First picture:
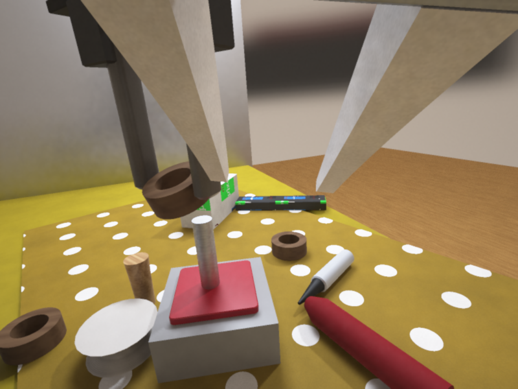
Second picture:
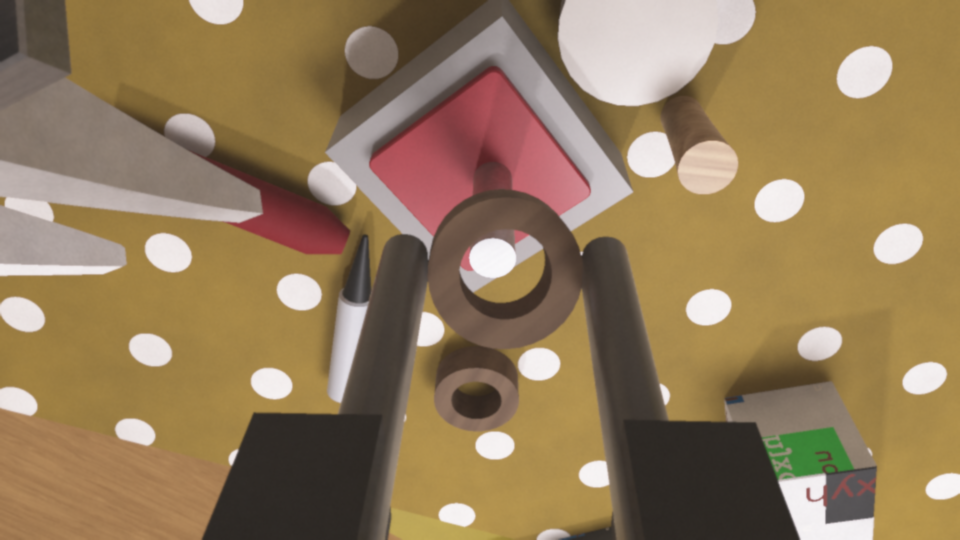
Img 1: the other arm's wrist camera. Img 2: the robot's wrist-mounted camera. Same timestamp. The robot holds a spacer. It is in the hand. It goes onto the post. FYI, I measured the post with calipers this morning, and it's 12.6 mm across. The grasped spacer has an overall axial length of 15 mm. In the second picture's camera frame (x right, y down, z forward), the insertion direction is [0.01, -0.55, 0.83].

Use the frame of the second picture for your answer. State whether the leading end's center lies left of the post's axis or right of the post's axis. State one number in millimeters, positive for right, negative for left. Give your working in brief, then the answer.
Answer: Leading end at (501, 261), post at (492, 258)
Gap along the axis ≈ 16.5 mm
Pushed straight on, it lands at (501, 227)
Its miss has a component of 8.7 px right
Scale that way ≈ 3.71 px/mm
Offset = 8.7 / 3.71 = 2.3 mm
Answer: +2.3
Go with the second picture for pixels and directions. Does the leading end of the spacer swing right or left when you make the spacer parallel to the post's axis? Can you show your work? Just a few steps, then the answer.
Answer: Leading end at (501, 261)
10 mm back along its center line: (504, 270)
If it were straight, that would be at (502, 283)
The difference has a component of 2.4 px right
At about 4.22 px/mm, that's 2.4 / 4.22 = 0.6 mm
Its back end leans asin(0.6 / 10) = 3° that way, so its leading end points left
Answer: right
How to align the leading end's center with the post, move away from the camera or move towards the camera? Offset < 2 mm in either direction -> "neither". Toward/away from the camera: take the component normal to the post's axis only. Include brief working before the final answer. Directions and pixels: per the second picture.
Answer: The second picture: leading end at (501, 261), post at (492, 258)
The first picture: leading end at (184, 199), post at (201, 219)
Let g be the gap along the axis, d the offset away from the second picture's camera, and s the offset to the right in the second picture
s ≈ 2.4 mm
In the second picture it looks 0.7 mm out along the axis: 0.54 g + 0.84 d - 0.01 s = 0.7
In the first picture it looks 13.3 mm out along the axis: 0.93 g + 0.27 d + 0.25 s = 13.3
Solving: g = 16.5 mm, d = -9.7 mm
Answer: away
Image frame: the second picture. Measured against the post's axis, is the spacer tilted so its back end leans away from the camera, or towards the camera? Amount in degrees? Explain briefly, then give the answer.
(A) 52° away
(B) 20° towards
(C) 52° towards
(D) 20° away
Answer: If it were straight, the spacer would be seen about 33° from end-on
It's seen about 13° from end-on
Its back end leans 33 - 13 = 20° towards the camera, so its leading end points away from the camera
Answer: B
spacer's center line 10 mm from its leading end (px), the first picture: (176, 185)
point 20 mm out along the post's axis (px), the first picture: (197, 188)
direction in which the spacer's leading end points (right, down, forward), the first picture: [0.28, 0.79, 0.54]
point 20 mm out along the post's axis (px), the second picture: (492, 301)
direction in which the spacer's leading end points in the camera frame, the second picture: [-0.04, -0.23, 0.97]
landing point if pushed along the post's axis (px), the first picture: (188, 225)
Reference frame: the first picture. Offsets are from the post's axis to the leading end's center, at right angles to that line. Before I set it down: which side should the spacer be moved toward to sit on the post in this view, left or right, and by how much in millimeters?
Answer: Right, 8.5 millimeters
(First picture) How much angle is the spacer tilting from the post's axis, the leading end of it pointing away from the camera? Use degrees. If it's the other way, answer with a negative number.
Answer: +12
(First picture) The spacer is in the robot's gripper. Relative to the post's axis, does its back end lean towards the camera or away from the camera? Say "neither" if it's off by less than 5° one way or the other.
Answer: towards
